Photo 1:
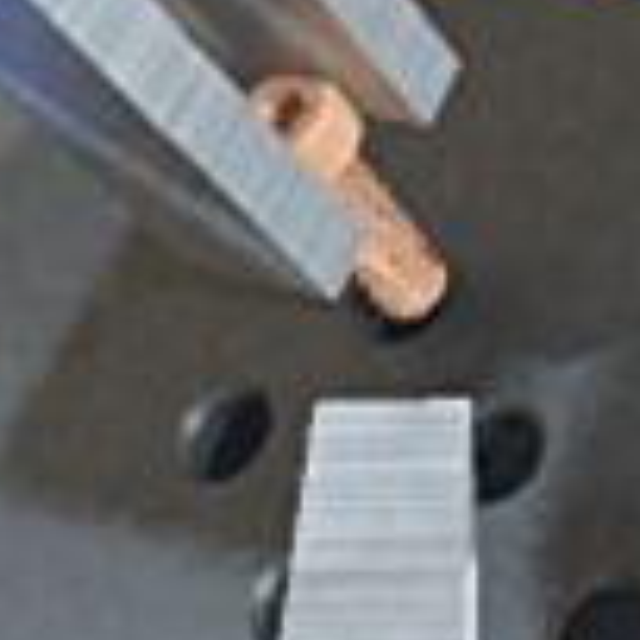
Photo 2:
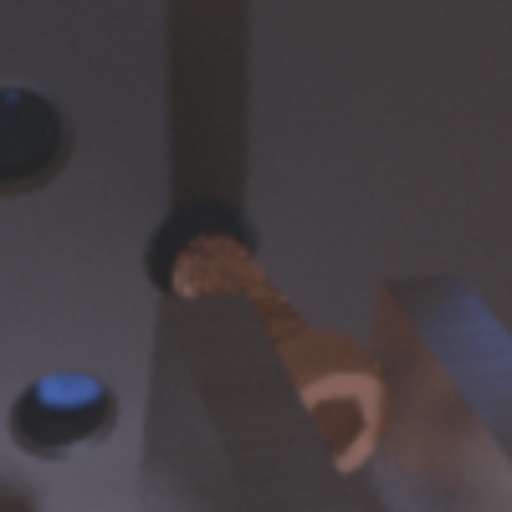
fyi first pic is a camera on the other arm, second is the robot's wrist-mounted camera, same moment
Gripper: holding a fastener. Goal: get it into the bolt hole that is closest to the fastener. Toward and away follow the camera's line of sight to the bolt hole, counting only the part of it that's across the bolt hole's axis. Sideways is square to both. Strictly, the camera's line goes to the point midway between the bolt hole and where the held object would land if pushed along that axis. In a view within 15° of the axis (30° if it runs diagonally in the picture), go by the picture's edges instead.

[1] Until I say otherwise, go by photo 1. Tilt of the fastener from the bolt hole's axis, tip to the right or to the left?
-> left
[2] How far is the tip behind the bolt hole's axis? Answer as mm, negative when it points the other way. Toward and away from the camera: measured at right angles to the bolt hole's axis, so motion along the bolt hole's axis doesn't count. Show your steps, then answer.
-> Photo 1: tip at (413, 288), bolt hole at (400, 294)
Photo 2: tip at (209, 268), bolt hole at (201, 251)
Let g be the gap along the axis, d the offset away from photo 1's camera, and s the offset to the right in photo 1
s ≈ 1.1 mm
In photo 1 it looks -0.4 mm out along the axis: 0.68 g + 0.74 d = -0.4
In photo 2 it looks 1.4 mm out along the axis: 0.55 g - 0.5 d + 0.67 s = 1.4
Solving: g = 0.4 mm, d = -0.9 mm
=> -0.9
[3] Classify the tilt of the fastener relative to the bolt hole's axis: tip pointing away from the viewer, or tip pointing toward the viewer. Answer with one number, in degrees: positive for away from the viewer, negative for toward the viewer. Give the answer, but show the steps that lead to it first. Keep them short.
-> Tip at (413, 288)
20 mm back along its center line: (288, 130)
If it were straight, that would be at (284, 152)
The difference has a component of 14.1 px away from the viewer
At about 9.27 px/mm, that's 14.1 / 9.27 = 1.5 mm
Its back end leans asin(1.5 / 20) = 4° that way, so its tip points toward the viewer
=> -4
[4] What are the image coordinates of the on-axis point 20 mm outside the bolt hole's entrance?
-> (270, 160)
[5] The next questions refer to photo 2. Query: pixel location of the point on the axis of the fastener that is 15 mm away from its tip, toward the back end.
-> (287, 372)
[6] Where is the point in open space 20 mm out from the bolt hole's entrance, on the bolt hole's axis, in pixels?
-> (281, 408)
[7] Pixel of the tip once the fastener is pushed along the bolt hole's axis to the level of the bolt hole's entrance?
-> (207, 265)
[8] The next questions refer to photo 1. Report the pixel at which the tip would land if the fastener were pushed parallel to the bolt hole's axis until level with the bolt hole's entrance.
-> (415, 291)
